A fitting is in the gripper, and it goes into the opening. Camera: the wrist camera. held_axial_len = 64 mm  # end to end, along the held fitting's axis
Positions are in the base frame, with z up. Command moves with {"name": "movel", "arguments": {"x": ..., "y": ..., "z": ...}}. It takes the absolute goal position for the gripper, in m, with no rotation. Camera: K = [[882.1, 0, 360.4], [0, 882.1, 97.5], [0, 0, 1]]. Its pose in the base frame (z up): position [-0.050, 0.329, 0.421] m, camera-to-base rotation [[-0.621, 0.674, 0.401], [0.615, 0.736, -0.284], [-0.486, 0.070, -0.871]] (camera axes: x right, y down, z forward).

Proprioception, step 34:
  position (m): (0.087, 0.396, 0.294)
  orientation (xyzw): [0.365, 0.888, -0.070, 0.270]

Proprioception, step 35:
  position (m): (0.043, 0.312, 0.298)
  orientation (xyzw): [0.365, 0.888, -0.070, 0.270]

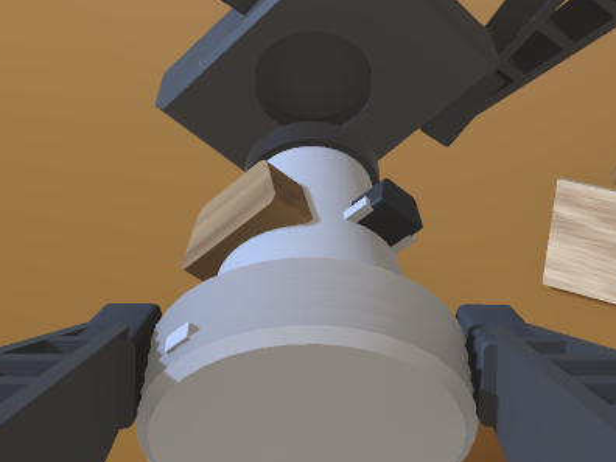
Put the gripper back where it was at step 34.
{"name": "movel", "arguments": {"x": 0.087, "y": 0.396, "z": 0.294}}
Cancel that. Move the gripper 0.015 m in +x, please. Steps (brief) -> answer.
Now at (0.043, 0.312, 0.298)
Move by (0.015, 0.000, 0.000)
x: 0.043 + 0.015 = 0.058
y: 0.312 + 0.000 = 0.312
z: 0.298 + 0.000 = 0.298
Answer: {"name": "movel", "arguments": {"x": 0.058, "y": 0.312, "z": 0.298}}
